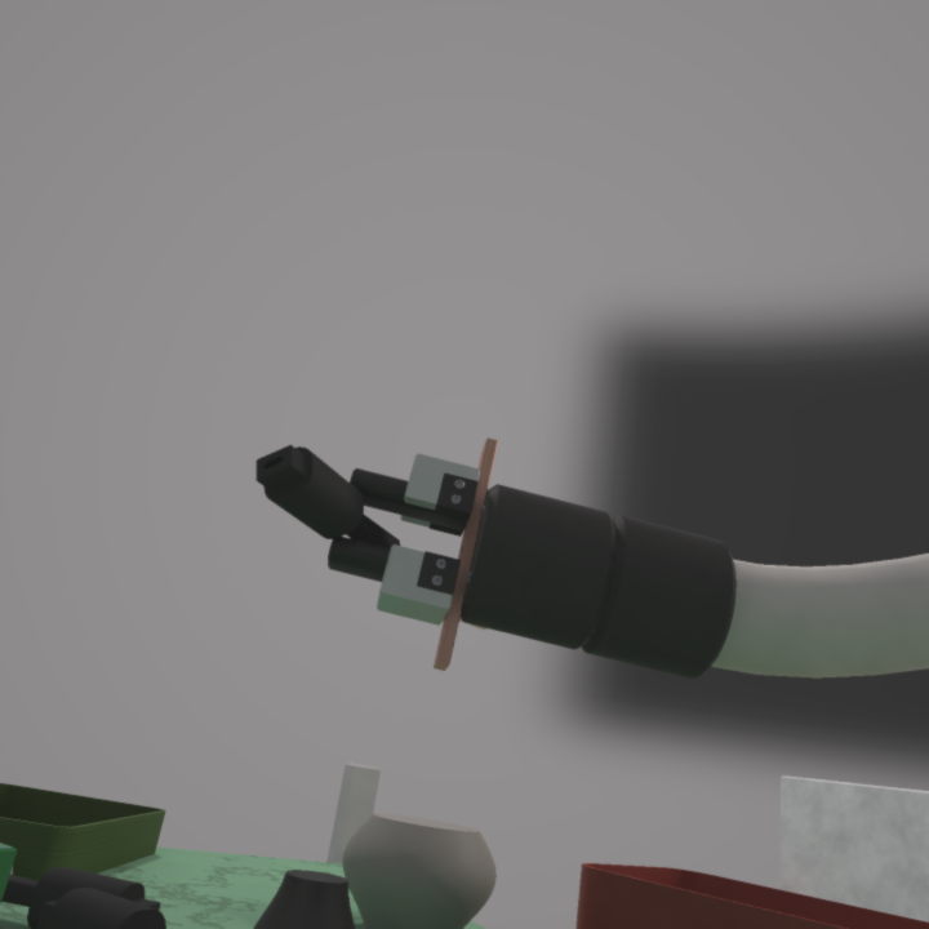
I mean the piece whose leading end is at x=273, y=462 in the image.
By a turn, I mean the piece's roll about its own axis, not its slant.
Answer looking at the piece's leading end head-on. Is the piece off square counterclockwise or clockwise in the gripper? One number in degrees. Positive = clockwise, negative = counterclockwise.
-22
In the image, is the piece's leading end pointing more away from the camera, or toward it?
toward
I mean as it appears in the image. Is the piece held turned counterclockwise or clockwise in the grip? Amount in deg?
counterclockwise, 22°
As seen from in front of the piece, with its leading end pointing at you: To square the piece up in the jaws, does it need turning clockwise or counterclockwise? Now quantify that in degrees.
clockwise, 22°
